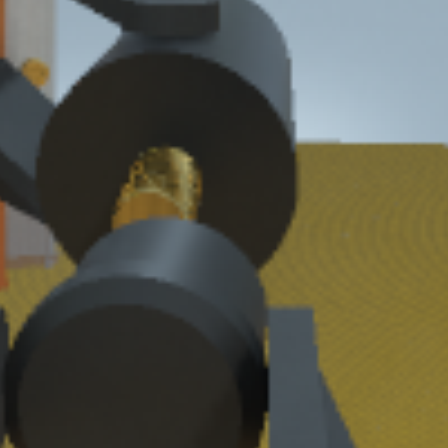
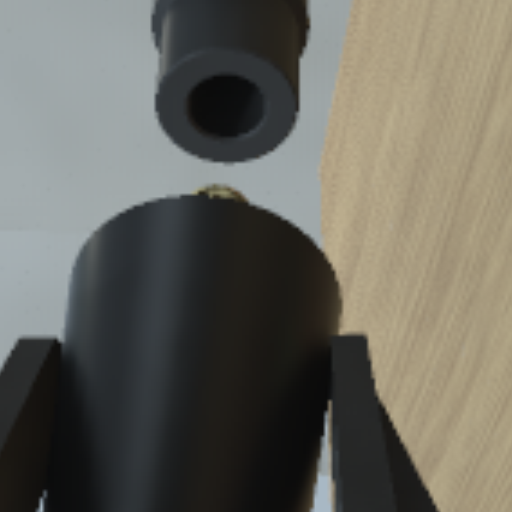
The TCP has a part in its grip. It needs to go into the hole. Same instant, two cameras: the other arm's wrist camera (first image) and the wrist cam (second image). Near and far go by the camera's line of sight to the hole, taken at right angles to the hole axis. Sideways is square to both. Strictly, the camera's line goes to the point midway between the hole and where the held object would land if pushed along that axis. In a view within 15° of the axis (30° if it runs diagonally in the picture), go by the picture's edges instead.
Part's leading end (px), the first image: (150, 226)
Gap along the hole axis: 0.0264 m
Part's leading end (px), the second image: (218, 211)
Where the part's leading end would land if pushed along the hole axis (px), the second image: (224, 74)
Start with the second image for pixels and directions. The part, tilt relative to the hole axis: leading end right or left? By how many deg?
3 degrees right
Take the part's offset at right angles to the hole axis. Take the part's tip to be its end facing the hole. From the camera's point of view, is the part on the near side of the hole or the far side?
The near side.
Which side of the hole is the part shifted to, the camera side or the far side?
The camera side, 5.1 mm.
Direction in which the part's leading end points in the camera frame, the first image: [-0.06, 0.34, -0.94]
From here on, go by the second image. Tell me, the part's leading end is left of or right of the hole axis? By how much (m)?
0.0005 m left
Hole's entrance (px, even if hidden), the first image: (167, 313)
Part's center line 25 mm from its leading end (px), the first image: (176, 153)
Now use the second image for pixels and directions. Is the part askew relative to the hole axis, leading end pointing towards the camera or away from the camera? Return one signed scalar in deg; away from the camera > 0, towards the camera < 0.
1
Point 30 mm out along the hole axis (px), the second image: (219, 267)
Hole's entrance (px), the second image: (226, 108)
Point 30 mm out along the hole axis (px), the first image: (204, 220)
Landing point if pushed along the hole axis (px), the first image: (110, 309)
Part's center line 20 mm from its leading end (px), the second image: (201, 333)
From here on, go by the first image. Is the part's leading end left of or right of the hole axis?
Left
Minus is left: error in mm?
-4.8 mm
